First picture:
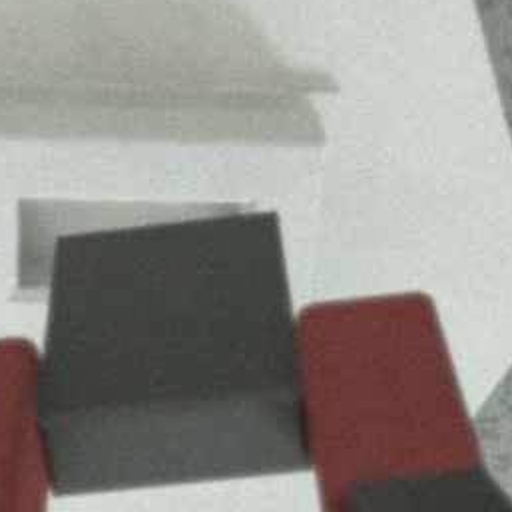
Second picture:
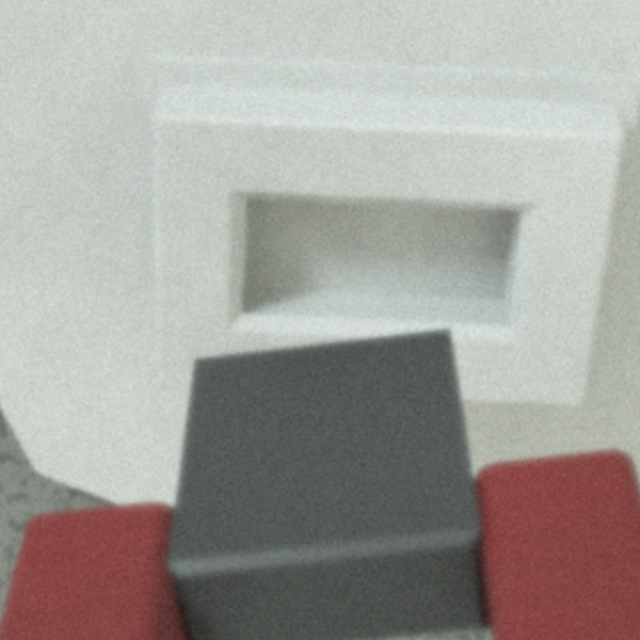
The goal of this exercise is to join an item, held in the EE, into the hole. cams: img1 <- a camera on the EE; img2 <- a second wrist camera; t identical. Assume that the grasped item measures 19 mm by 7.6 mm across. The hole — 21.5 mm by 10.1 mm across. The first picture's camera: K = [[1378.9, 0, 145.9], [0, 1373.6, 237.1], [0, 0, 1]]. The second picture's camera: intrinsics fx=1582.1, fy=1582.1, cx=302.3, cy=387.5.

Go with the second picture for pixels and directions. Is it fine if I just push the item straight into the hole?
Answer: Not yet. Twist the item 10° clockwise, as seen from its rear end. Shift the item 3.9 mm right and 5.0 mm to the near side. Then slide it straight in.
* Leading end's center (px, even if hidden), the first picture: (172, 257)
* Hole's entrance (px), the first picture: (128, 252)
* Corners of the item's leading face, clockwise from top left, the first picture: (65, 237), (270, 213), (277, 276), (77, 298)
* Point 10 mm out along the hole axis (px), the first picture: (129, 310)
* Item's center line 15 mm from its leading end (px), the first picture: (174, 357)
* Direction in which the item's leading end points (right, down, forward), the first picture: [0.01, -0.51, 0.86]
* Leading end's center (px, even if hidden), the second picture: (328, 383)
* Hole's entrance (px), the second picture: (379, 269)
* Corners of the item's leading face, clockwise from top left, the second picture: (204, 360), (442, 332), (450, 405), (218, 432)
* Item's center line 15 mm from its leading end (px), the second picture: (329, 497)
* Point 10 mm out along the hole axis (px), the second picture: (381, 329)
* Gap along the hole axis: 9.2 mm
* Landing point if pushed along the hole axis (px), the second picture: (330, 325)
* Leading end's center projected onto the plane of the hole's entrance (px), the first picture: (169, 205)
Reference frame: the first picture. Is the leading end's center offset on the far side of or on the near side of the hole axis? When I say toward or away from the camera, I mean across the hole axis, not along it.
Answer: Near side
